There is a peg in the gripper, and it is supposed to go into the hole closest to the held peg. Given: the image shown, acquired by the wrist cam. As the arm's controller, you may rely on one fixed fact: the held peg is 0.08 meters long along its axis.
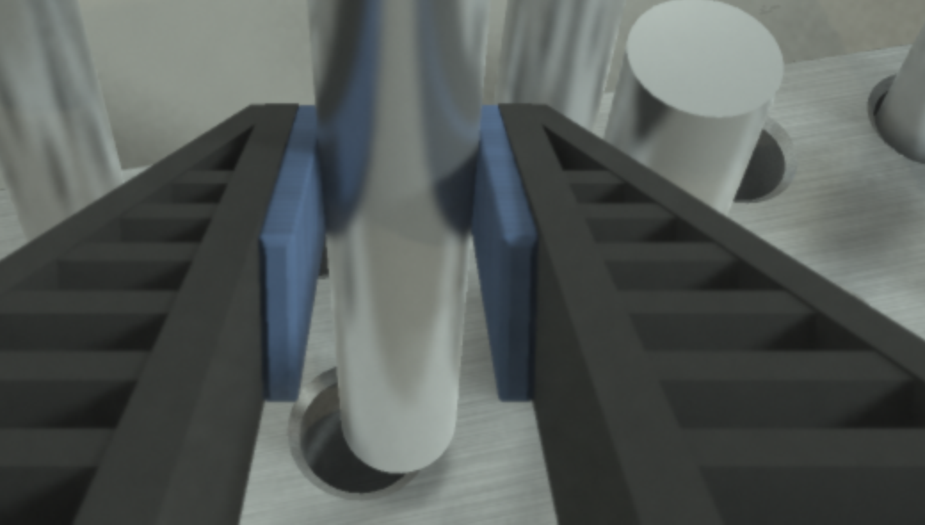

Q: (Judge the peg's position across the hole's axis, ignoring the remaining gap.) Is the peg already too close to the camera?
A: Yes
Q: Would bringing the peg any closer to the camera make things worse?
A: Yes
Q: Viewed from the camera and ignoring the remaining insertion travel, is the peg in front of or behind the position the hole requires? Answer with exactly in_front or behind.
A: in_front
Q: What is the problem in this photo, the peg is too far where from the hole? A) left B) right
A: B
